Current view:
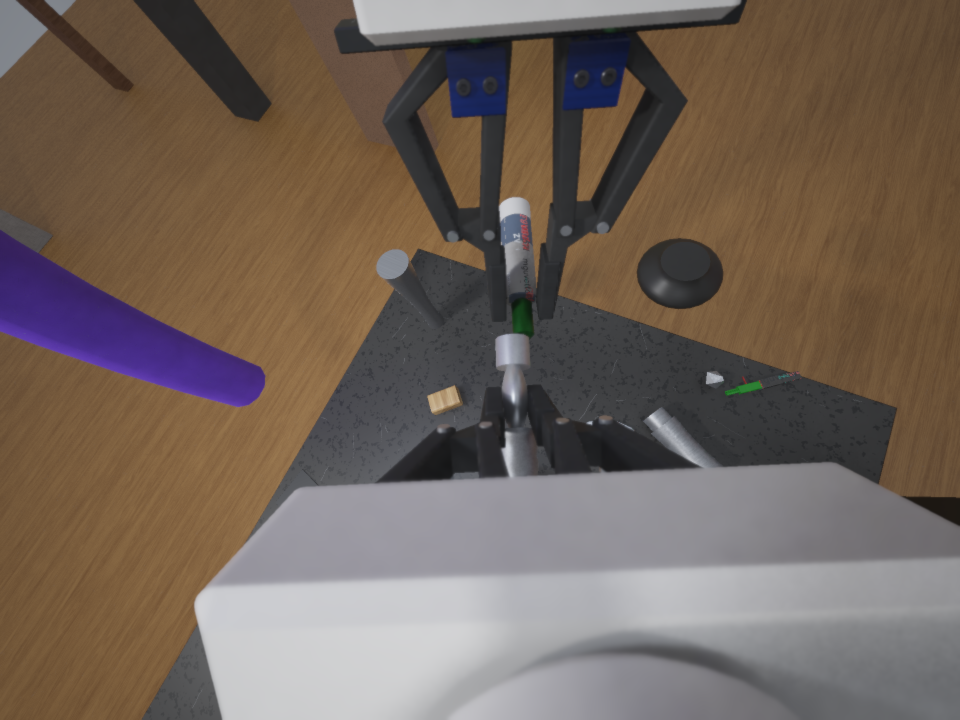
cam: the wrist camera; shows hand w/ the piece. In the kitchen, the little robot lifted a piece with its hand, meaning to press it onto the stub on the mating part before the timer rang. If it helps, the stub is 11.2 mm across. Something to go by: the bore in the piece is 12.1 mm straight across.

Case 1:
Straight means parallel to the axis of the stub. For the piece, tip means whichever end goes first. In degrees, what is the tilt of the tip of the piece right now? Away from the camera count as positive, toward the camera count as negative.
-3°
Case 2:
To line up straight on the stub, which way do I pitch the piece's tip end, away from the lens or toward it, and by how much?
Away from the lens, 3°
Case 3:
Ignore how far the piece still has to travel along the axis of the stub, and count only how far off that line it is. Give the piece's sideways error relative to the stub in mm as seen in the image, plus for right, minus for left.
-6.1 mm
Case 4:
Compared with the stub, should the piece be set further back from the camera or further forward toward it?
Further back
